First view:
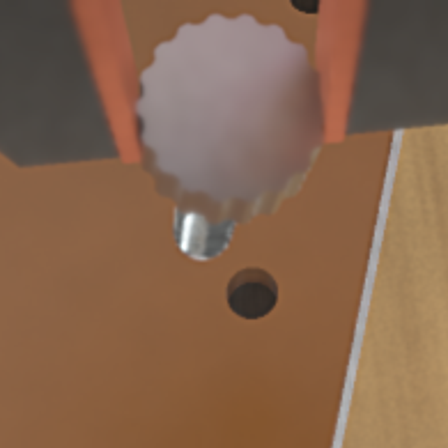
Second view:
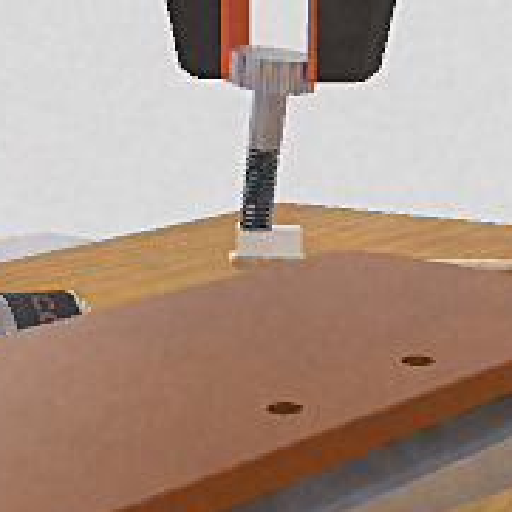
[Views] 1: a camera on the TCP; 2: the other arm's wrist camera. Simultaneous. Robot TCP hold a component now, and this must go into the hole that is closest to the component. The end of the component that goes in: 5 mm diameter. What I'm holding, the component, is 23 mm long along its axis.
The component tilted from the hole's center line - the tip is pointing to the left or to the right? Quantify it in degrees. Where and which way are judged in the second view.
Left, 7°
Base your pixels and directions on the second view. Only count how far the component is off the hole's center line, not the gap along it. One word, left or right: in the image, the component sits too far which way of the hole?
left
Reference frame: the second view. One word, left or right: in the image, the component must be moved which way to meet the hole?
right
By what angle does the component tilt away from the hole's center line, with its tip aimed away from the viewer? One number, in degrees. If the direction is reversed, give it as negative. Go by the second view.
4
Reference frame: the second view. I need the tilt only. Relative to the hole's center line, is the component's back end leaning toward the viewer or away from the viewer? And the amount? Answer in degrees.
Toward, 4°
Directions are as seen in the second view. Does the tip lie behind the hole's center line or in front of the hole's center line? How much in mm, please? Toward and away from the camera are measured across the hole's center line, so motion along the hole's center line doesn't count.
Behind, 0.4 mm
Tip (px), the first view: [202, 231]
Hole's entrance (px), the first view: [252, 293]
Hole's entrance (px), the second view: [284, 408]
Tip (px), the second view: [254, 228]
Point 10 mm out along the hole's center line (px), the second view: [284, 344]
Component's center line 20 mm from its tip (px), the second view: [271, 79]
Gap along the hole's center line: 27.0 mm
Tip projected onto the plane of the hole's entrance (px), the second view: [256, 407]
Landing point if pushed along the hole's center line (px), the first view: [216, 311]
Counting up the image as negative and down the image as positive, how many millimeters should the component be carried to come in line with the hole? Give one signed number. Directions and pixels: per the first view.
-1.9 mm
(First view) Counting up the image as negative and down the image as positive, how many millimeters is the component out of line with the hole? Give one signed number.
+1.9 mm
